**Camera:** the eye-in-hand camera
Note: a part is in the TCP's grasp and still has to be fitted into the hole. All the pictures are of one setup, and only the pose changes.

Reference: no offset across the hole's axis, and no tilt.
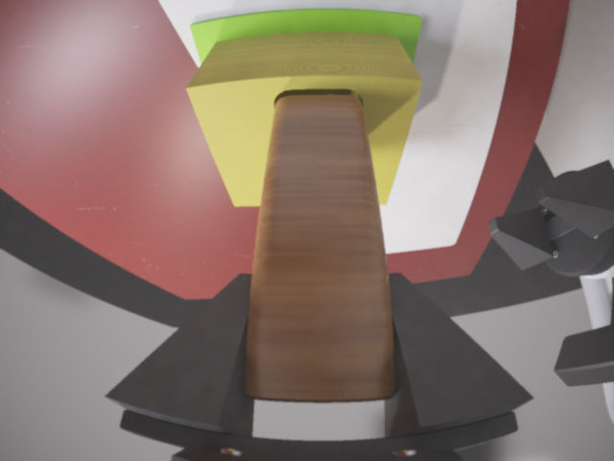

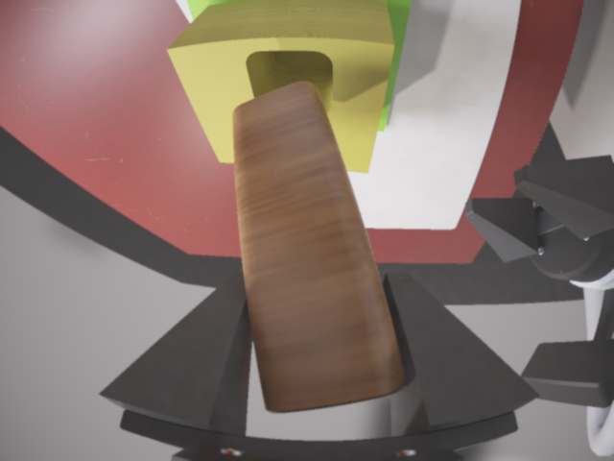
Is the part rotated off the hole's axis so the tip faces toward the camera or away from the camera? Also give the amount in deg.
away, 7 deg

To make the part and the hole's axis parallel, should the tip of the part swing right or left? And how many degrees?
right, 18 deg

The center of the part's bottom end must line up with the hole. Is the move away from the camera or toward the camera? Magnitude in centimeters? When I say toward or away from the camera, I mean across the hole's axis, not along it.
toward, 0.6 cm

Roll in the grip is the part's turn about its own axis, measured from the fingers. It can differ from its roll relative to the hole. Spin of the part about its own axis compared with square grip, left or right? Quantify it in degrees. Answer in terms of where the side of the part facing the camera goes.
left, 14 deg
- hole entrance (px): (290, 85)
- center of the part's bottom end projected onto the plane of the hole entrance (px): (291, 95)

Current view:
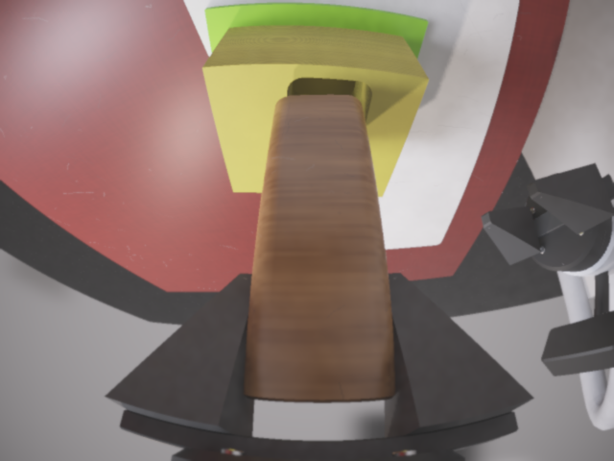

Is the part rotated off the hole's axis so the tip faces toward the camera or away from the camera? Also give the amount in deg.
0 deg

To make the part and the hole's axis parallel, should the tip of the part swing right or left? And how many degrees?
0 deg

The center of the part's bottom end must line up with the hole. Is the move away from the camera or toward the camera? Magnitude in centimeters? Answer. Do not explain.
0.0 cm

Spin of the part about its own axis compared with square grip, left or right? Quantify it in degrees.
0 deg
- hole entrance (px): (327, 112)
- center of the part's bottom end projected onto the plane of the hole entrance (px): (318, 113)

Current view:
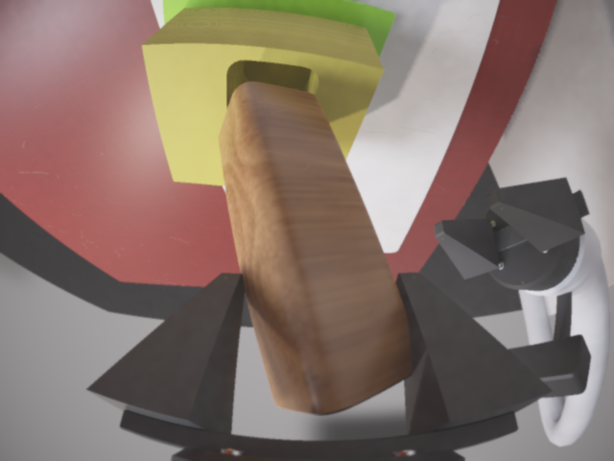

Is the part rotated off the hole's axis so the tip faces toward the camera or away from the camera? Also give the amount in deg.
toward, 2 deg

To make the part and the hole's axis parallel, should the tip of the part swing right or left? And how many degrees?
right, 18 deg

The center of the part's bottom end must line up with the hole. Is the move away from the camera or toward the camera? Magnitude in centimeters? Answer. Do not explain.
toward, 0.4 cm

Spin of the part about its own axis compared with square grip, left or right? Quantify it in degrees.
right, 30 deg
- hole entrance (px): (269, 100)
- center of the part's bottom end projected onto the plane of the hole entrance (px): (268, 107)

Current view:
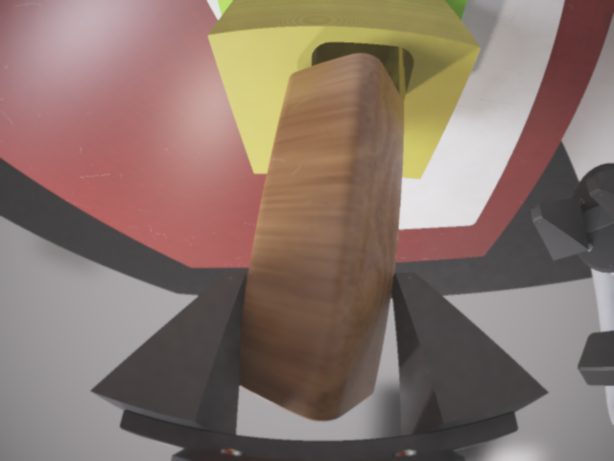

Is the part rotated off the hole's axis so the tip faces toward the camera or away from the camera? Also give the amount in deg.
toward, 12 deg

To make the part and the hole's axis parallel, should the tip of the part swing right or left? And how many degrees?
left, 8 deg

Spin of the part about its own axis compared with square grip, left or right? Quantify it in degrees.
left, 31 deg
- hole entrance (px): (360, 84)
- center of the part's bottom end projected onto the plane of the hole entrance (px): (347, 83)

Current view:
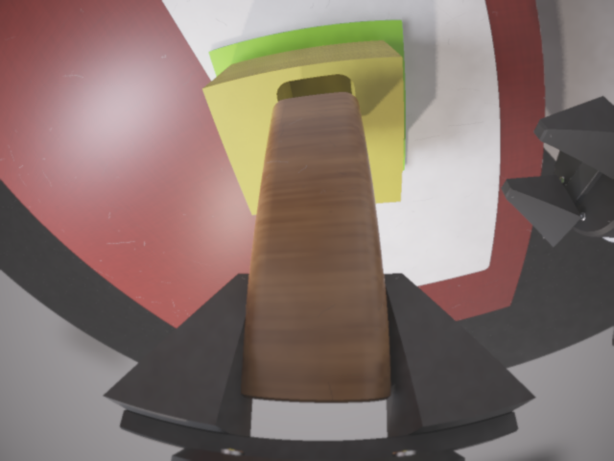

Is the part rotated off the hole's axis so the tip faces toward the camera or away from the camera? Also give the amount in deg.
toward, 14 deg

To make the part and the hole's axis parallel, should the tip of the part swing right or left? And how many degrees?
right, 3 deg

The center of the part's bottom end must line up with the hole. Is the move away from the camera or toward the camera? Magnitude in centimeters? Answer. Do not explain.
away, 0.1 cm

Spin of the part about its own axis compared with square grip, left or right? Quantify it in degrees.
left, 7 deg
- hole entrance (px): (318, 112)
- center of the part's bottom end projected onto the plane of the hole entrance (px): (320, 111)

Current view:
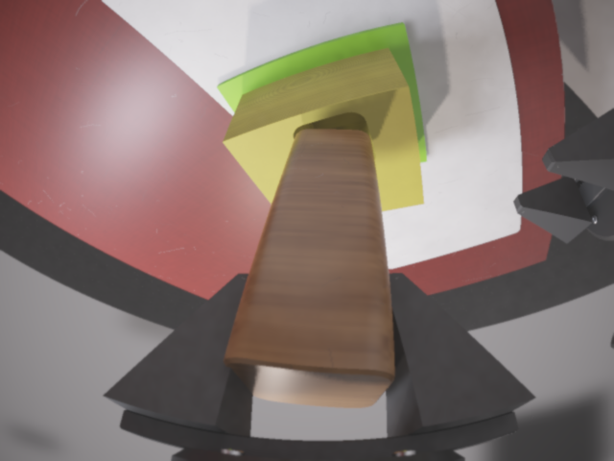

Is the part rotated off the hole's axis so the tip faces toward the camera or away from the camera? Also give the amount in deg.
away, 14 deg

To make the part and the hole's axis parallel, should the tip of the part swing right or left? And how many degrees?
left, 3 deg

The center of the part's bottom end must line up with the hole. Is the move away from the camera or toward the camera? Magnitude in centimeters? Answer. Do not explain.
away, 0.1 cm

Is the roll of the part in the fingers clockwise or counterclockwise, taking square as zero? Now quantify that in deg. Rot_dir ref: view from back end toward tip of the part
counterclockwise, 1 deg
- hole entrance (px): (336, 146)
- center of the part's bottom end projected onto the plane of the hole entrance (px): (332, 145)

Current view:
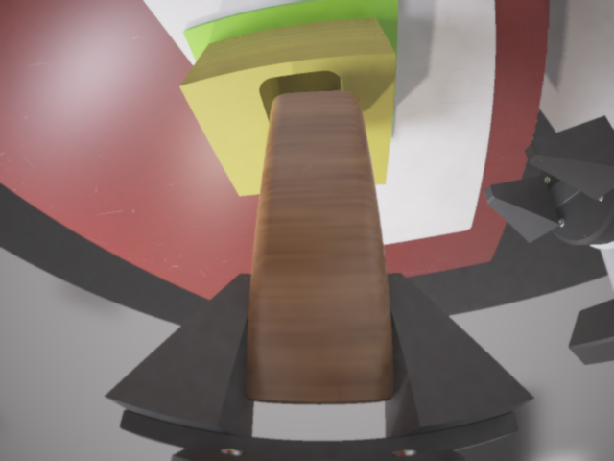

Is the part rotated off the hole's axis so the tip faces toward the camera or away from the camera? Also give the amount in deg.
toward, 2 deg

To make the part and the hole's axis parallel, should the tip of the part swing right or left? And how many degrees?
right, 1 deg

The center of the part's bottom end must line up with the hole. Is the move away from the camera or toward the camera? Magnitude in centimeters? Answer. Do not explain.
away, 0.1 cm

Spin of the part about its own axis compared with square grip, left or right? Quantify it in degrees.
left, 2 deg
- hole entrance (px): (304, 107)
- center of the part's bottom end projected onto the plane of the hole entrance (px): (317, 105)
